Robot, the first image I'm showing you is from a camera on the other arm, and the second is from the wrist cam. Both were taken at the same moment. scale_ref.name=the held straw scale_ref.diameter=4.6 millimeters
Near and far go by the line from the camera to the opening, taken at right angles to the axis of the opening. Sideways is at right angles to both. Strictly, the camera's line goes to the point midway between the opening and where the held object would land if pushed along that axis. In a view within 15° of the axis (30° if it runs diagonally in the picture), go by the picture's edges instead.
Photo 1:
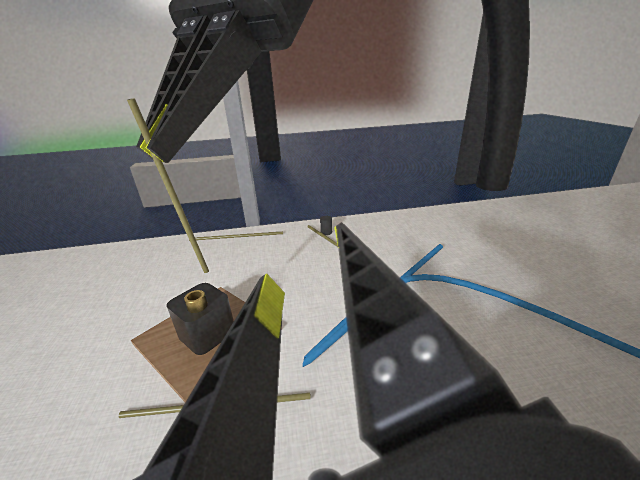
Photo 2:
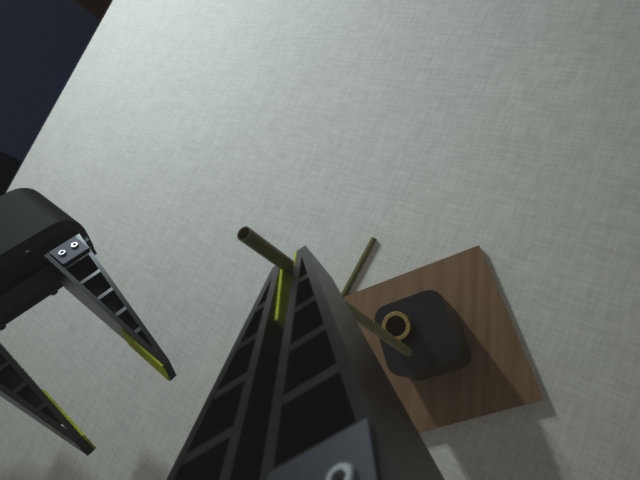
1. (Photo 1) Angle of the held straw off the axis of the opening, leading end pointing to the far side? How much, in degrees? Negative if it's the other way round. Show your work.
If it were straight, the held straw would be seen about 58° from end-on
It's seen about 55° from end-on
Its tail end leans 58 - 55 = 3° to the near side, so its leading end points to the far side
=> +3
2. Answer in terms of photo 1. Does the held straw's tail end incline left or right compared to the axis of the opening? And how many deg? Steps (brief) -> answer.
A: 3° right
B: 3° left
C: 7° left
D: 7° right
Leading end at (206, 271)
50 mm back along its center line: (184, 222)
If it were straight, that would be at (192, 218)
The difference has a component of 8.0 px left
At about 1.4 px/mm, that's 8.0 / 1.4 = 5.7 mm
Its tail end leans asin(5.7 / 50) = 7° that way, so its leading end points right
=> C
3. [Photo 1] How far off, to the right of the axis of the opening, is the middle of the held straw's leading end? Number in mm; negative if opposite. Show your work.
Leading end at (206, 271), opening at (194, 295)
Gap along the axis ≈ 12.3 mm
Pushed straight in, it lands at (209, 283)
Its miss has a component of 18.2 px right
Scale that way ≈ 1.27 px/mm
Offset = 18.2 / 1.27 = 14.3 mm
=> +14.3
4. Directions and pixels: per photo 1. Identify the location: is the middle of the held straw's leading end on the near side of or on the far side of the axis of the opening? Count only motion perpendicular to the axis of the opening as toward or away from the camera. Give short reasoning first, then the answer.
Photo 1: leading end at (206, 271), opening at (194, 295)
Photo 2: leading end at (407, 352), opening at (395, 326)
Let g be the gap along the axis, d the offset away from photo 1's camera, and s the offset to the right in photo 1
s ≈ 14.3 mm
In photo 1 it looks 16.6 mm out along the axis: 0.82 g + 0.57 d - 0.02 s = 16.6
In photo 2 it looks -11.3 mm out along the axis: 0.34 g - 0.87 d - 0.37 s = -11.3
Solving: g = 12.4 mm, d = 11.8 mm
=> Far side
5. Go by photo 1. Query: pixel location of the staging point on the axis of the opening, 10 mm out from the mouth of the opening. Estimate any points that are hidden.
(191, 286)
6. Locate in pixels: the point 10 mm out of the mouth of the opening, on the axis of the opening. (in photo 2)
(389, 322)
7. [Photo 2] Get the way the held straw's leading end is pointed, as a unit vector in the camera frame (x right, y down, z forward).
[0.48, 0.43, 0.77]
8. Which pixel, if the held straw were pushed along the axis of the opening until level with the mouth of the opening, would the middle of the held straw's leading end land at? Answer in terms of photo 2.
(414, 355)
